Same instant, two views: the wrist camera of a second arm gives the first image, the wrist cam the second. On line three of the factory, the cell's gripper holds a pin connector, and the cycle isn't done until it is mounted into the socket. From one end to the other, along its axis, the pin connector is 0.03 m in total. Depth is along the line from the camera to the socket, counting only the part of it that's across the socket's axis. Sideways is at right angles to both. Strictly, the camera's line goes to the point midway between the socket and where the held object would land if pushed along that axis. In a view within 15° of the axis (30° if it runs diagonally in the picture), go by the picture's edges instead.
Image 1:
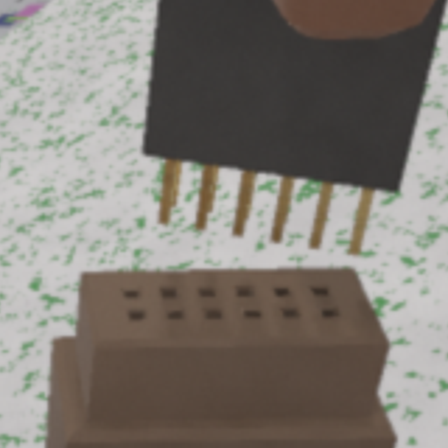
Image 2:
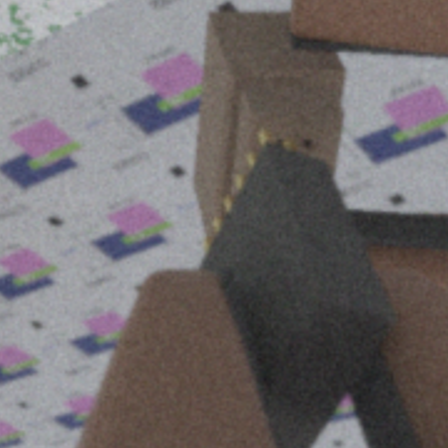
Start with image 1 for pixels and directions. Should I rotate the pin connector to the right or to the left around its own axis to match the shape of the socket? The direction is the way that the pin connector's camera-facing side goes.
Right

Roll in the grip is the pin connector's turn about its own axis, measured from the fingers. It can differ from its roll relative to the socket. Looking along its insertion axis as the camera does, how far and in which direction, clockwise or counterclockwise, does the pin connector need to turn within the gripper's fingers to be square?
It needs to turn 20° counterclockwise in the fingers.

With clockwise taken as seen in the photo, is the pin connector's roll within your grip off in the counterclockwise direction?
No

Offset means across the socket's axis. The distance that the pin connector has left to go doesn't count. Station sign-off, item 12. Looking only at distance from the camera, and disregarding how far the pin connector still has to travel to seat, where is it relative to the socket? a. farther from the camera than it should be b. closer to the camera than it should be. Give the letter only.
a

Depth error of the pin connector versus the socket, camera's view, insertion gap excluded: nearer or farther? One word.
farther

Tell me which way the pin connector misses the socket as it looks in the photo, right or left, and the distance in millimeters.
Right, 1.1 millimeters

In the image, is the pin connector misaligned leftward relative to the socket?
No
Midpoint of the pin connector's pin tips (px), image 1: (259, 227)
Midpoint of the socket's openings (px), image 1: (229, 302)
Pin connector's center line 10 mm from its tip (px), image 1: (284, 91)
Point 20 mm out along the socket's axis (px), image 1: (278, 13)
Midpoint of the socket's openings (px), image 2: (287, 200)
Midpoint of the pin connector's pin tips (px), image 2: (246, 192)
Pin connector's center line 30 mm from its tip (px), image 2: (308, 391)
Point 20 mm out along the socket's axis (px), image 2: (330, 317)
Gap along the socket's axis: 2.8 mm
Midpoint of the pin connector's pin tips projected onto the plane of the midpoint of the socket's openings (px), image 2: (242, 178)
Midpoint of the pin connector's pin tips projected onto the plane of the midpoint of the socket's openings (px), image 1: (253, 262)
